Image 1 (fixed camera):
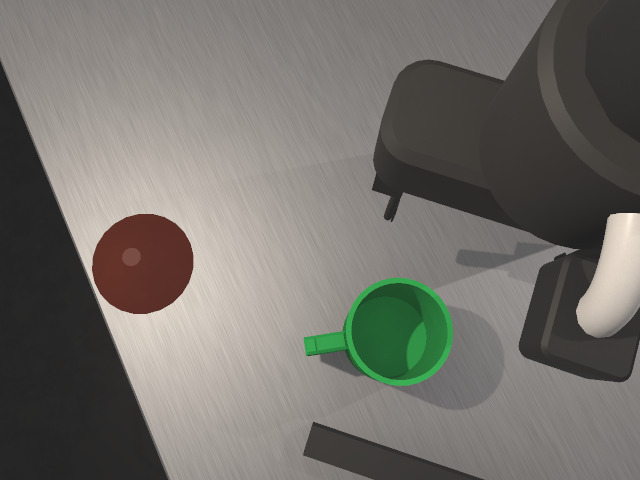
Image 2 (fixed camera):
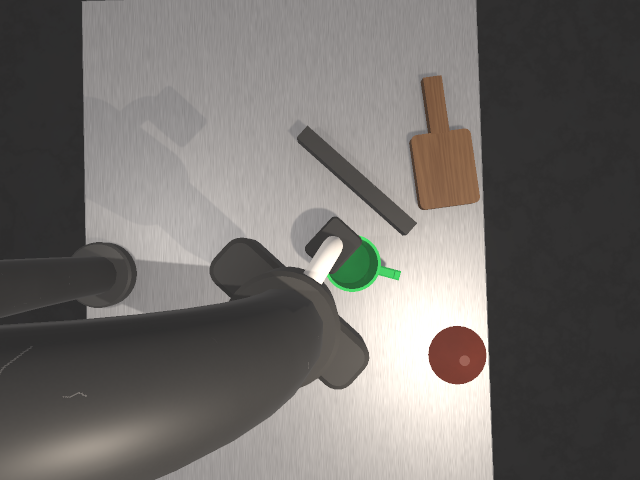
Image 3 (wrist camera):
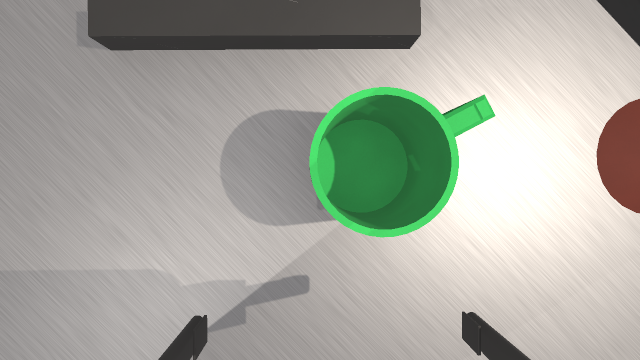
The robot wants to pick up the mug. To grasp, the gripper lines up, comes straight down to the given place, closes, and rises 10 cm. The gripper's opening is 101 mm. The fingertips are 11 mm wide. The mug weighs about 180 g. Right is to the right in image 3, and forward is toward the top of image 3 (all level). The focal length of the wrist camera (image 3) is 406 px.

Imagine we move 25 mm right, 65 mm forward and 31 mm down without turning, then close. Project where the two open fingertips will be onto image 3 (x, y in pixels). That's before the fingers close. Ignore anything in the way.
(276, 166) and (489, 165)

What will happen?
It's held firmly, and lifts cleanly.
